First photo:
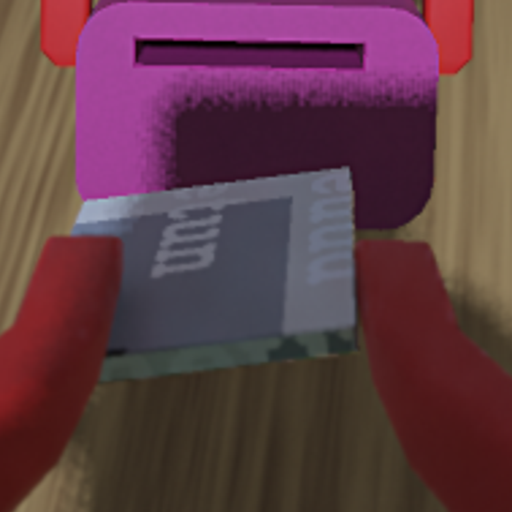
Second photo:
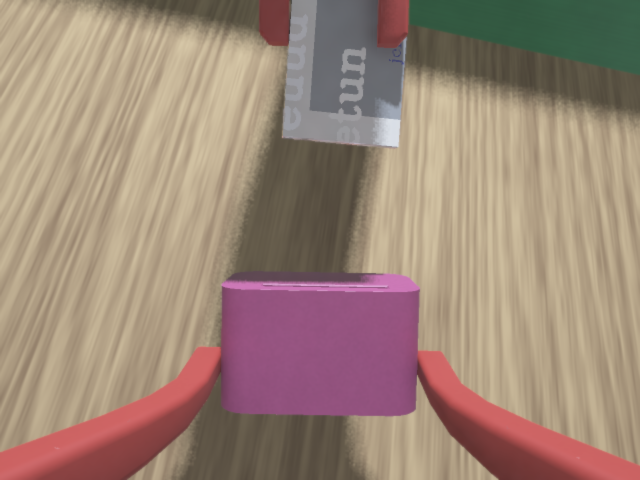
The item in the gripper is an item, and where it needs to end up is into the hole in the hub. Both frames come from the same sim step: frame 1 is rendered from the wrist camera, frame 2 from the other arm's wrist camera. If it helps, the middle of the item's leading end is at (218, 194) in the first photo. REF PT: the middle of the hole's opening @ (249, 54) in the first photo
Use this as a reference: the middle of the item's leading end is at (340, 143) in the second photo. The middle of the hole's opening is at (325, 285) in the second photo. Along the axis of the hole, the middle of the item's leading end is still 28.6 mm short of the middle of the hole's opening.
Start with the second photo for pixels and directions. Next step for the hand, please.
Swing the item's tail end 3 degrees to the left and 3 degrees nearer to the camera, pivoting on its leading end. Turn it 10 degrees clockwise, as seen from its tail end. Shift the item 3 mm to the left and 6 mm nearer to the camera. Then guide it straight in.

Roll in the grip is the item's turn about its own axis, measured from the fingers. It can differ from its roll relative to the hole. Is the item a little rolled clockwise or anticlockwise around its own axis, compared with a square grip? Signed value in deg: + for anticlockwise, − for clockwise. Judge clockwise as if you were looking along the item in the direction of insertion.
10
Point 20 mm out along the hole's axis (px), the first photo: (249, 101)
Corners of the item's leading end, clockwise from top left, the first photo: (85, 200), (349, 166), (352, 188), (89, 222)
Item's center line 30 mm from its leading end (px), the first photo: (187, 347)
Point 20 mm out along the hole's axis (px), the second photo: (326, 184)
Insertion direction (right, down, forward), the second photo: [-0.02, 1.00, 0.08]
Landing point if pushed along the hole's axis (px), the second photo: (337, 281)
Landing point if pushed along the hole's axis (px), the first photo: (223, 112)
